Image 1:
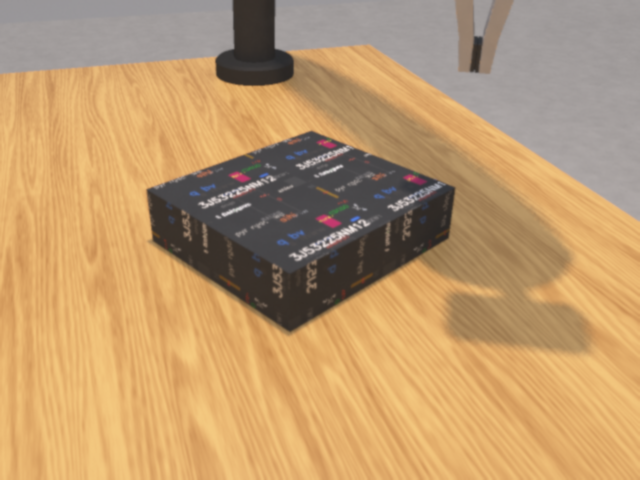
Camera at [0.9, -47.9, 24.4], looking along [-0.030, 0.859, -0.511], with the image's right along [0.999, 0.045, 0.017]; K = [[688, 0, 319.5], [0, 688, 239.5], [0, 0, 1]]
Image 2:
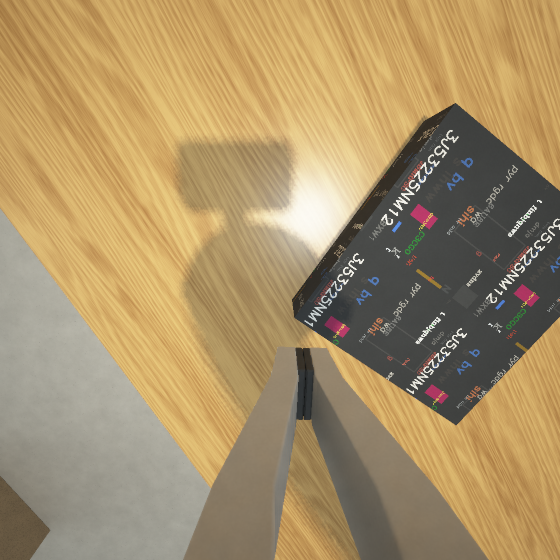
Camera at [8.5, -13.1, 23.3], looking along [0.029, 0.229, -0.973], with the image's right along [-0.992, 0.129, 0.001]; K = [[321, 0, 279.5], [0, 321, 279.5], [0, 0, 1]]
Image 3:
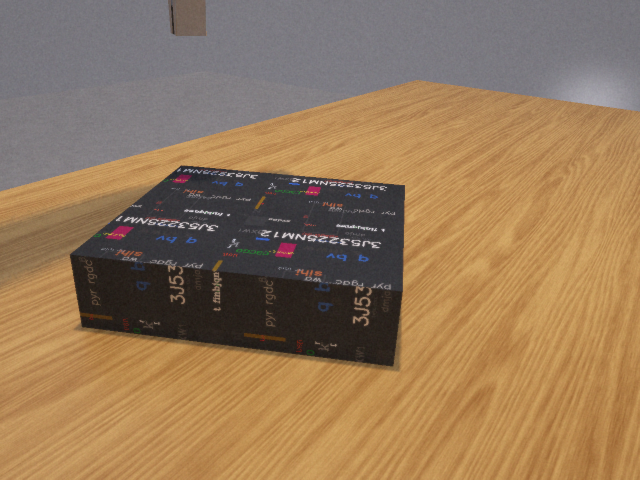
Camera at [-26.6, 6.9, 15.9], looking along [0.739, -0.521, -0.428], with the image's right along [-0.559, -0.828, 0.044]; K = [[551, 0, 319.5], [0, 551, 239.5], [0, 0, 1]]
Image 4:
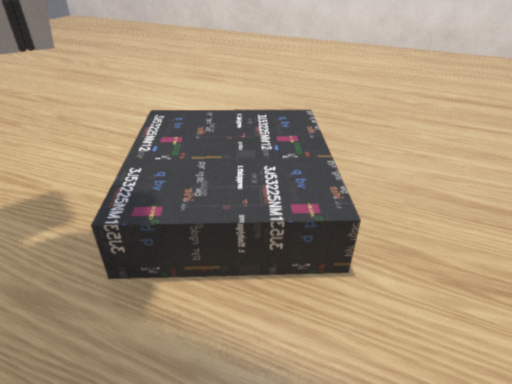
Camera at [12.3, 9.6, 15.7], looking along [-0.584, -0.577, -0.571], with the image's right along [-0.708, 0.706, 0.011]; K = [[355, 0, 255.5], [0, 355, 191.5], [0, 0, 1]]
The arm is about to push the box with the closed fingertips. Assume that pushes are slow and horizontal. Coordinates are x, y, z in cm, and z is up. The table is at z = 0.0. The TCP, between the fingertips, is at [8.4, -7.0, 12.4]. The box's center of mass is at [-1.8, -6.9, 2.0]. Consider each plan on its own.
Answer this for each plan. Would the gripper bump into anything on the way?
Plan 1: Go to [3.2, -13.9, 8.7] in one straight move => No
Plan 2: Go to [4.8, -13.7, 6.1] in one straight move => No
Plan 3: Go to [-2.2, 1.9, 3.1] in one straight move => Yes
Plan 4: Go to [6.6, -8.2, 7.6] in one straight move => No
